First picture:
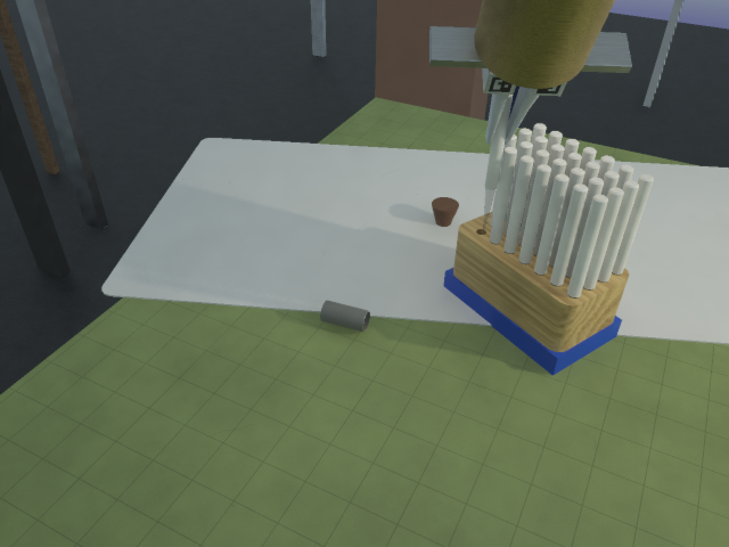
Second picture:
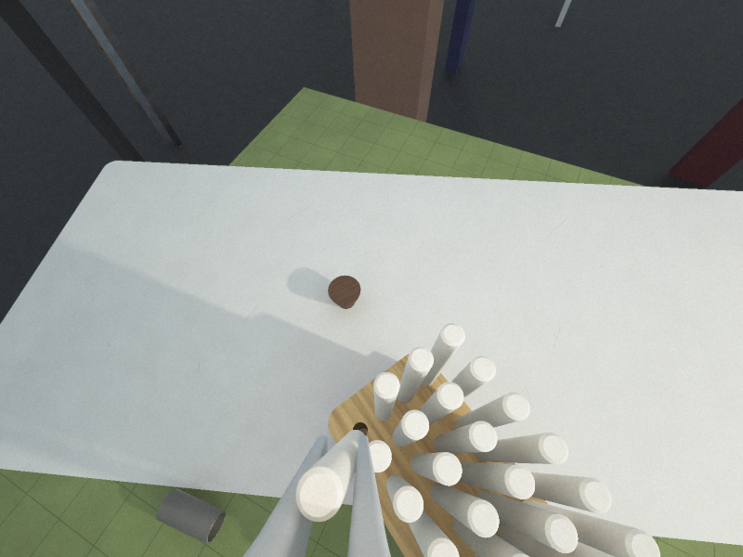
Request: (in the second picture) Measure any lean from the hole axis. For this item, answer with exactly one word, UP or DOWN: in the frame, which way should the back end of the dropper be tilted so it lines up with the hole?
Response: UP

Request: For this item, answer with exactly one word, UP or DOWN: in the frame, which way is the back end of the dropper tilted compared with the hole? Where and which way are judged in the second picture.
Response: DOWN

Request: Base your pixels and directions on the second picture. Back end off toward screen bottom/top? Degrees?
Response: Toward screen bottom, 9°

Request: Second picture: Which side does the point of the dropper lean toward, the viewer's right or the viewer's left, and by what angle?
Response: The viewer's right, 2°

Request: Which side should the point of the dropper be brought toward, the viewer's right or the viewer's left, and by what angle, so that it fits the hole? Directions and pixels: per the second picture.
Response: The viewer's left, 2°

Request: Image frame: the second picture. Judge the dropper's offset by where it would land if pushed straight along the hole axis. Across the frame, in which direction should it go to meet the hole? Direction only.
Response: left

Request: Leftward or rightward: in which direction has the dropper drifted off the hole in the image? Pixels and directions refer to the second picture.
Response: Rightward

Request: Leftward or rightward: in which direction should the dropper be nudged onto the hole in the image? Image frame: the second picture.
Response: Leftward
